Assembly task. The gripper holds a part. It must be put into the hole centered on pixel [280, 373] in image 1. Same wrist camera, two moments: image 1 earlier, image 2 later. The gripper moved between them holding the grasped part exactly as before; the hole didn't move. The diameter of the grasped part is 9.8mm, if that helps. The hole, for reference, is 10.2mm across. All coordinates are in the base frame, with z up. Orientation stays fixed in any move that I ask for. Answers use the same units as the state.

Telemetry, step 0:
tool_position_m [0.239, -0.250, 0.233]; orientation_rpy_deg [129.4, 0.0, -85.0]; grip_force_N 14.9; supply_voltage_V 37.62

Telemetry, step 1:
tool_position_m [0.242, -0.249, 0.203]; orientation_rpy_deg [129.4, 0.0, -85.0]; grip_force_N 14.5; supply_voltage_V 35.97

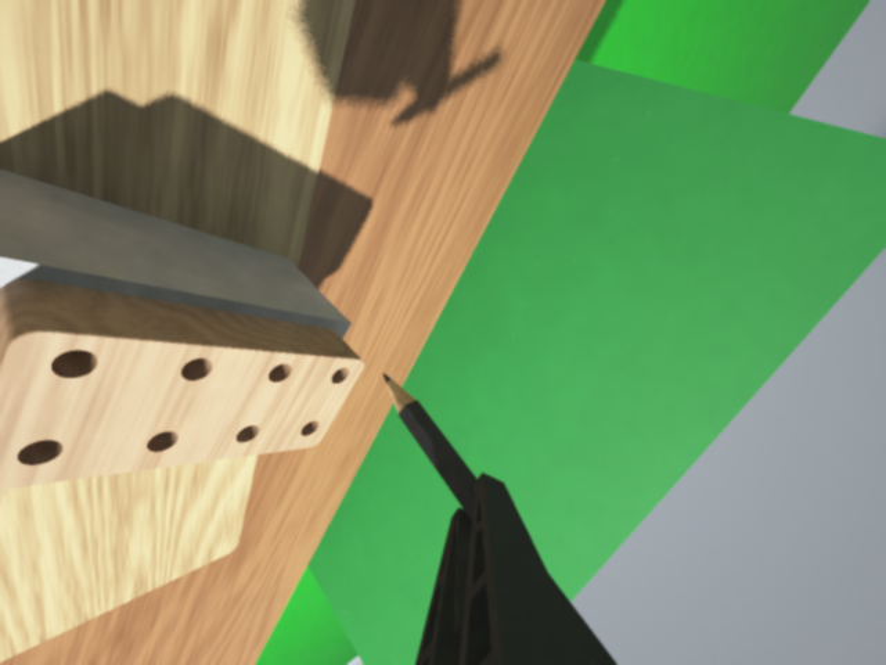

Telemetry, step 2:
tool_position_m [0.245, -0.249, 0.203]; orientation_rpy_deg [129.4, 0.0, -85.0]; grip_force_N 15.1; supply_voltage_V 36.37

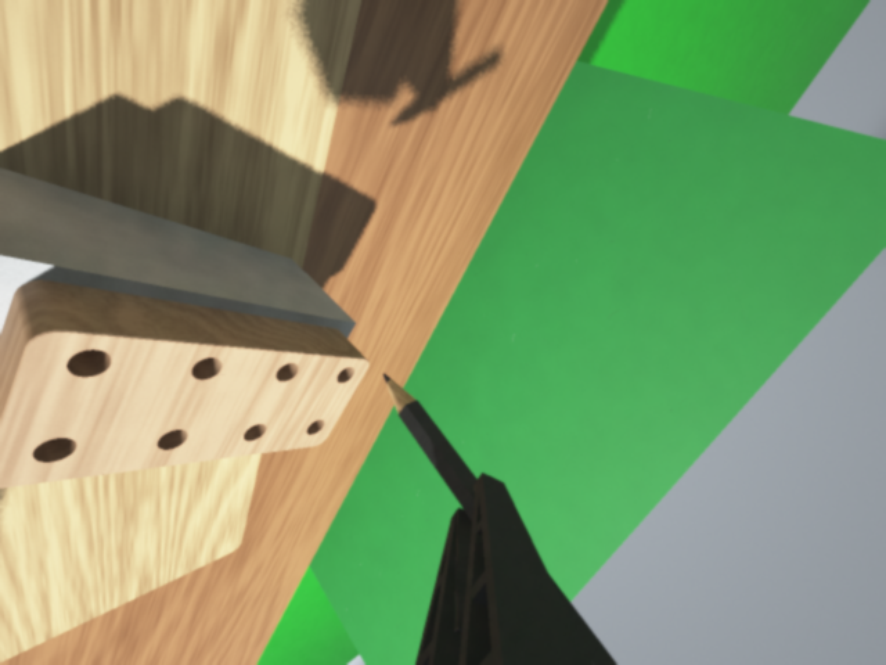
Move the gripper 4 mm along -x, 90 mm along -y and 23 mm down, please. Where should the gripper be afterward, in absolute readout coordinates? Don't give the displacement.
[0.241, -0.339, 0.180]
